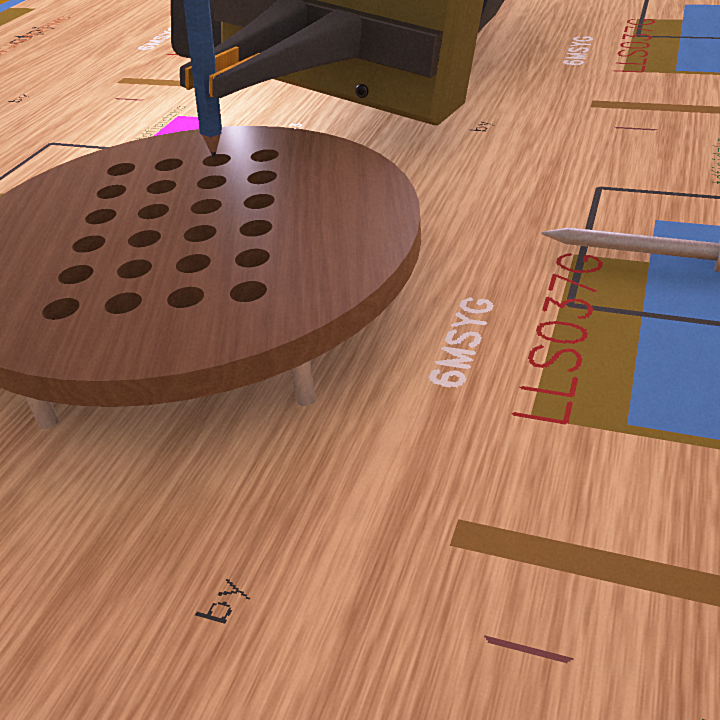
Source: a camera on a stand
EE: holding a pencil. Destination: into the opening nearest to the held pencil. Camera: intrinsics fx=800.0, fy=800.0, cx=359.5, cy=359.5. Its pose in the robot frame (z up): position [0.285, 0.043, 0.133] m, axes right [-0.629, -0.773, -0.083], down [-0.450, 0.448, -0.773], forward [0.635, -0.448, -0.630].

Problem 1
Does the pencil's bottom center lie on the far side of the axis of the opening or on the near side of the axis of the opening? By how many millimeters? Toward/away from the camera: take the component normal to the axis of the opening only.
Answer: 0 mm

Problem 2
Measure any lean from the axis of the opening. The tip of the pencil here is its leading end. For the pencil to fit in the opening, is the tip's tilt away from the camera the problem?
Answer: Yes

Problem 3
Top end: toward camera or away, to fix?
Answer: away
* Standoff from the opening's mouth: 1 mm

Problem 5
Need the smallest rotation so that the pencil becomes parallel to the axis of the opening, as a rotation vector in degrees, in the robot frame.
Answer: [0, 12, 0]

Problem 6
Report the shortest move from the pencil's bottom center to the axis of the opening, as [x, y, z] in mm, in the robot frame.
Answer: [-0.2, -0.6, 0.0]
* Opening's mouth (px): (216, 160)
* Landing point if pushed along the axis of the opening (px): (214, 160)
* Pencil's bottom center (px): (213, 156)

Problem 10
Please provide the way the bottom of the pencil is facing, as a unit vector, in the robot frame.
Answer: [0.20, -0.01, -0.98]

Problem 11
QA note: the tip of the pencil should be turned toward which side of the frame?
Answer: Right

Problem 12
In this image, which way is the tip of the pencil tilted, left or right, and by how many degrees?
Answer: Left, 5 degrees
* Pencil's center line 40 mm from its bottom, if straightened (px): (186, 27)
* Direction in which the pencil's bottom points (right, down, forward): [-0.04, 0.66, 0.75]
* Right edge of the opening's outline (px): (230, 157)
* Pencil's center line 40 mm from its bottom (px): (200, 35)

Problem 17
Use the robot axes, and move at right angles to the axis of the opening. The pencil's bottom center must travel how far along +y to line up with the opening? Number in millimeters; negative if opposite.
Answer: -1
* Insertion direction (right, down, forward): [0.08, 0.77, 0.63]
